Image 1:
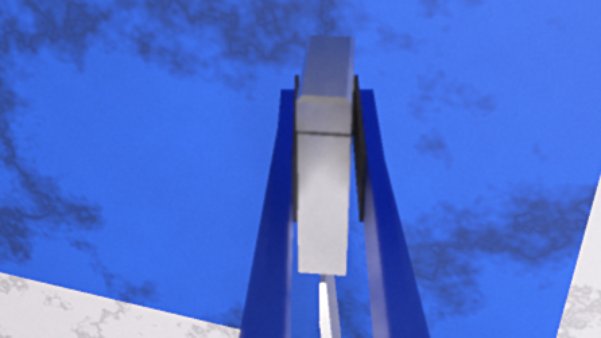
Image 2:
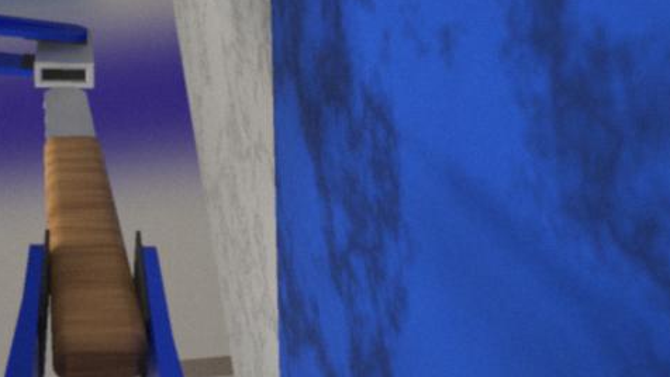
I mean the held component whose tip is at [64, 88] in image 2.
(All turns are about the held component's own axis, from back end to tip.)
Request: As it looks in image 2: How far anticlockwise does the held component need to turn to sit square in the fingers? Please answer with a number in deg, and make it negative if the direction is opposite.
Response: 0
